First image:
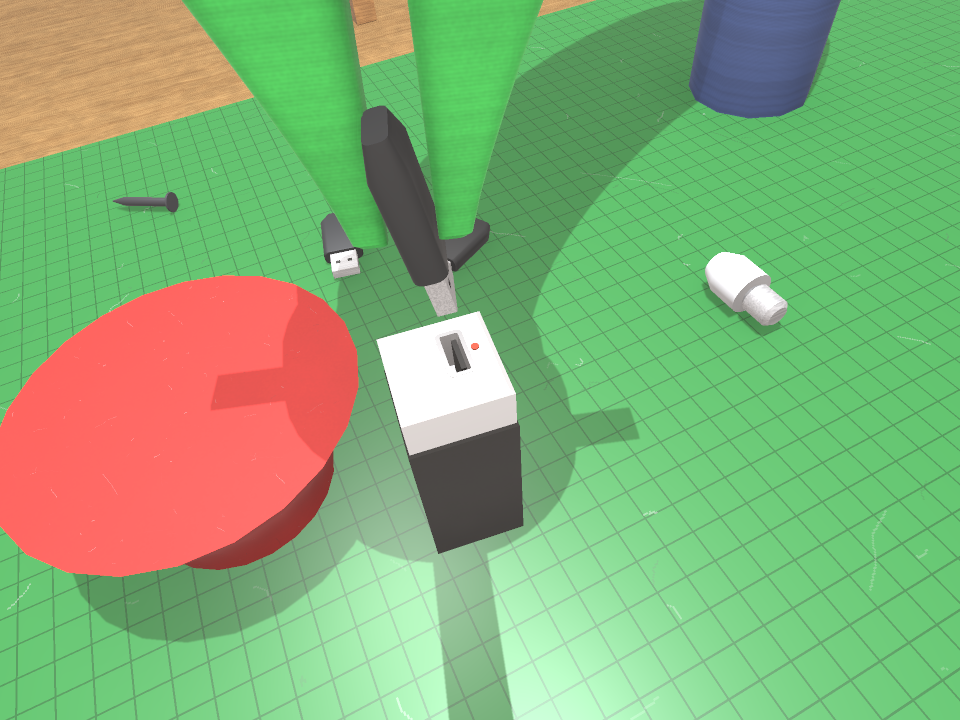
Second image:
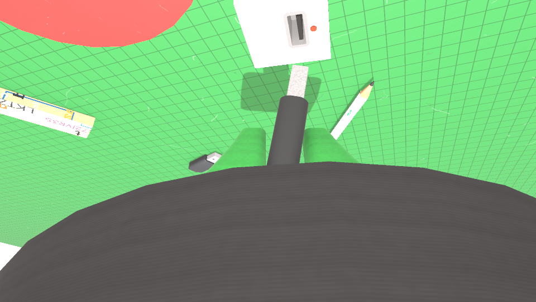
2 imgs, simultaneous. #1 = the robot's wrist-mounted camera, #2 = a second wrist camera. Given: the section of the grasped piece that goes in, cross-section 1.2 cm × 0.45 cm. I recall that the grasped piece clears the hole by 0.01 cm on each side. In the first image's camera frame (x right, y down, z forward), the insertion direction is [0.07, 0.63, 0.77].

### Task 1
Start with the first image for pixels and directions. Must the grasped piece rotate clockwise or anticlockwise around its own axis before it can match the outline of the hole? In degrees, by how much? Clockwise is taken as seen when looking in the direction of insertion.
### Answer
11° anticlockwise

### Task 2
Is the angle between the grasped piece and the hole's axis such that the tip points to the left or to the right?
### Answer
right

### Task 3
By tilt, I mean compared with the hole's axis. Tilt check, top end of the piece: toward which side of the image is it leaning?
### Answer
Left

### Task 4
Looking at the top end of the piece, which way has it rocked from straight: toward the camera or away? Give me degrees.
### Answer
Toward the camera, 2°

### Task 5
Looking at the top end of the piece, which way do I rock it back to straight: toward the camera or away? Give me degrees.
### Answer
Away from the camera, 2°
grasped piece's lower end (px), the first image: (445, 294)
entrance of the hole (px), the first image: (454, 352)
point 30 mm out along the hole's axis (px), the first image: (440, 259)
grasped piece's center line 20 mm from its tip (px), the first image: (417, 226)
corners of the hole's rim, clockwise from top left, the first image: (438, 337), (457, 332), (471, 368), (452, 373)
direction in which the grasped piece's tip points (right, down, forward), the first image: [0.23, 0.57, 0.78]
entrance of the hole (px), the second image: (297, 30)
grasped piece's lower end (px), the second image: (299, 78)
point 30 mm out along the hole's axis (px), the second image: (300, 108)
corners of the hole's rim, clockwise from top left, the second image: (286, 16), (302, 13), (306, 43), (292, 45)
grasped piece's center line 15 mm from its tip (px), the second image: (291, 123)
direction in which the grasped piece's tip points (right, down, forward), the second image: [0.18, -0.88, 0.45]
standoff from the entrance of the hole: 19.6 mm
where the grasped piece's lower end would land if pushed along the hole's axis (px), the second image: (297, 30)
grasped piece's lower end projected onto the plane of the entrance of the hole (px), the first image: (454, 352)
